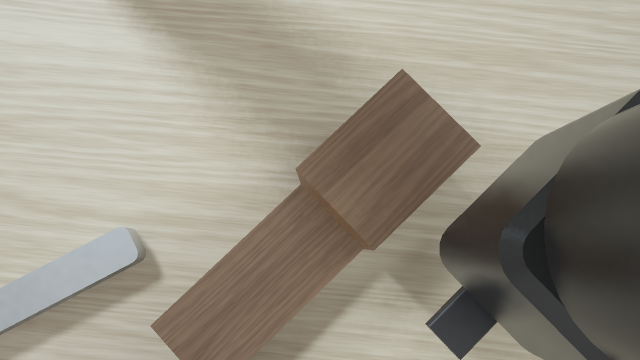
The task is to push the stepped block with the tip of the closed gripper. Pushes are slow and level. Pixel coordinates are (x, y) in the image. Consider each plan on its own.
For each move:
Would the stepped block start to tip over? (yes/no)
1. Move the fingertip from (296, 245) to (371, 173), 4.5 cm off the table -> no
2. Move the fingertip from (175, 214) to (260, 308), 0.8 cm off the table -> no
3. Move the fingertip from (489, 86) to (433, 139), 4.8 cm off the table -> no
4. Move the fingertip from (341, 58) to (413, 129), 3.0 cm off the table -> no
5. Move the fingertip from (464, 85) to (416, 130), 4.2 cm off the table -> no
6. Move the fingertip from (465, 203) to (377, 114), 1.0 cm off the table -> no
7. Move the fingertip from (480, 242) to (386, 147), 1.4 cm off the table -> no
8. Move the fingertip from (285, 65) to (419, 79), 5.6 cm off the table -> no
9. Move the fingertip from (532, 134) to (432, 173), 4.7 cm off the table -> no
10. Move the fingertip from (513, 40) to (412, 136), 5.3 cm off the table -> no
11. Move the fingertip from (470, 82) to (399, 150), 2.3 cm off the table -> no
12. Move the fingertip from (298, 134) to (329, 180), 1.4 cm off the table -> no
